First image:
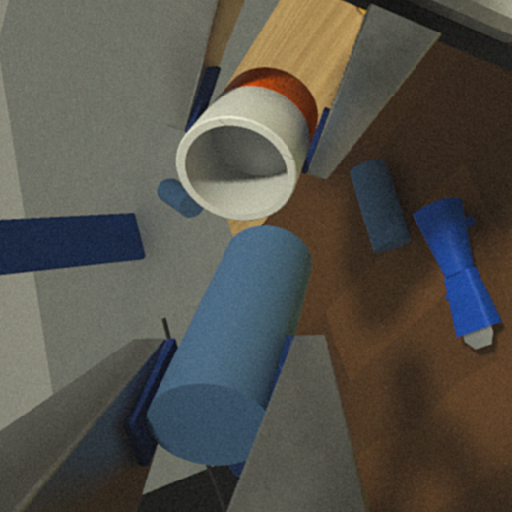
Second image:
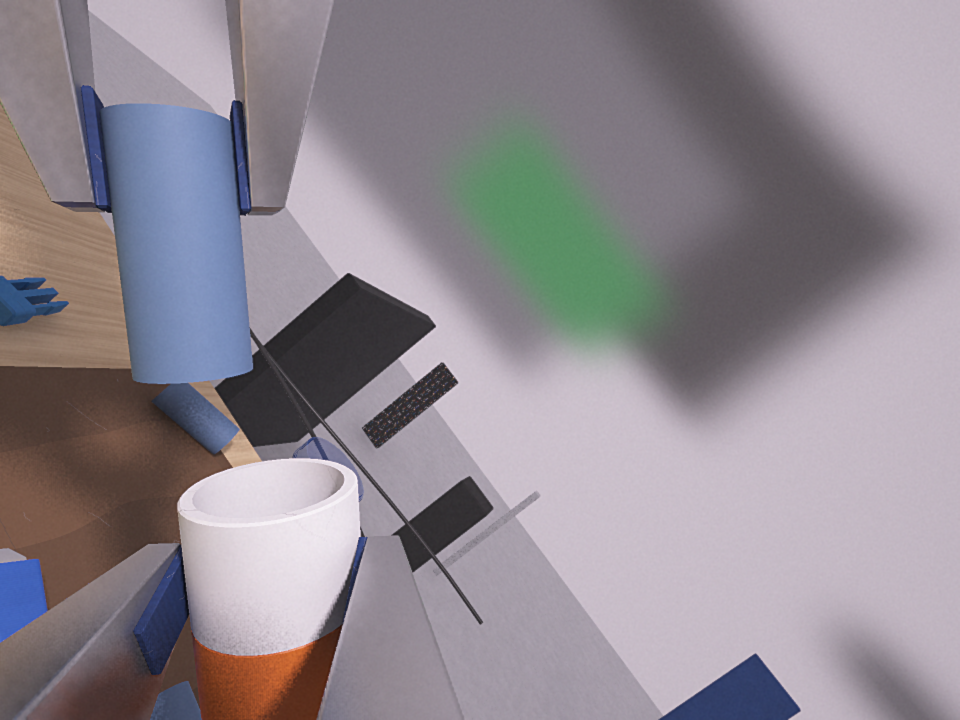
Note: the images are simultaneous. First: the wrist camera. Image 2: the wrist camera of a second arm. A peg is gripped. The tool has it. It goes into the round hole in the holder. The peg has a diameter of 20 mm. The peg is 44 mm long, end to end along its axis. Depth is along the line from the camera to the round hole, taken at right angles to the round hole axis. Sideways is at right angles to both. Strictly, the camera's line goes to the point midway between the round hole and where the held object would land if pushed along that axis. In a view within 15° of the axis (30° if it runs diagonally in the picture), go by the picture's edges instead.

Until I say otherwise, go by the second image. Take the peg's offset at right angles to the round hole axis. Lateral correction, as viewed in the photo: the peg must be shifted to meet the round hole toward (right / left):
Right
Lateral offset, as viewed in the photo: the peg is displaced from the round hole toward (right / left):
Left
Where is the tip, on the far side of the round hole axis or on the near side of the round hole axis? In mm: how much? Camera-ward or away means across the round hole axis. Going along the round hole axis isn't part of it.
13.5 mm to the far side
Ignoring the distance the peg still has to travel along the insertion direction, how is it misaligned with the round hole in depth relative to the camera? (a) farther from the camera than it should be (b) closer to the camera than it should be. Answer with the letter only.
a
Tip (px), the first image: (269, 261)
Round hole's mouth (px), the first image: (236, 171)
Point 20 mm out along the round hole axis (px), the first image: (212, 213)
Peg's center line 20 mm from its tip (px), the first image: (247, 321)
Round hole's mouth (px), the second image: (271, 486)
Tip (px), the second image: (195, 372)
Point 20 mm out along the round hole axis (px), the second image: (262, 376)
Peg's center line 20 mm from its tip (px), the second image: (183, 262)
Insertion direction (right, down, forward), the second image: [0.01, 0.98, 0.17]
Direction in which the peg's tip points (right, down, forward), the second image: [0.01, 0.98, 0.17]
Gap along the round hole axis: 19.4 mm
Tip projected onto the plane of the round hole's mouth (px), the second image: (205, 471)
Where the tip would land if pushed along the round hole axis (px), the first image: (285, 216)
